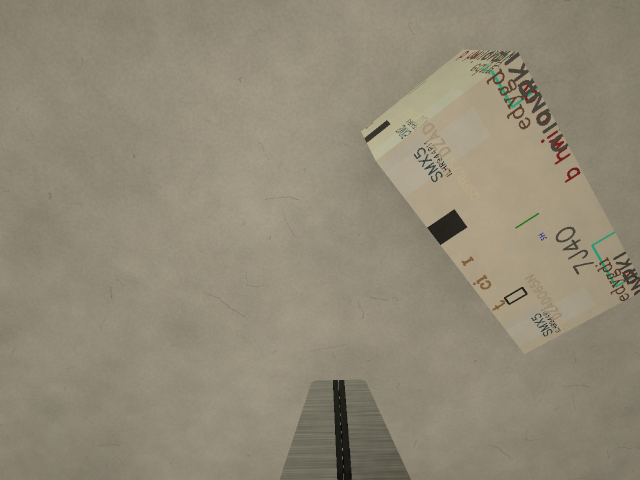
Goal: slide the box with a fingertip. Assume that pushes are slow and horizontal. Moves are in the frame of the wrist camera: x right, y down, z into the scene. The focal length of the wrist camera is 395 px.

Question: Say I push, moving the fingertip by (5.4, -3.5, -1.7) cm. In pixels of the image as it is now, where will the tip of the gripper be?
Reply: (528, 282)

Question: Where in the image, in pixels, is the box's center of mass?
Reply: (494, 205)

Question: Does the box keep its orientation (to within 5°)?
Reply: No
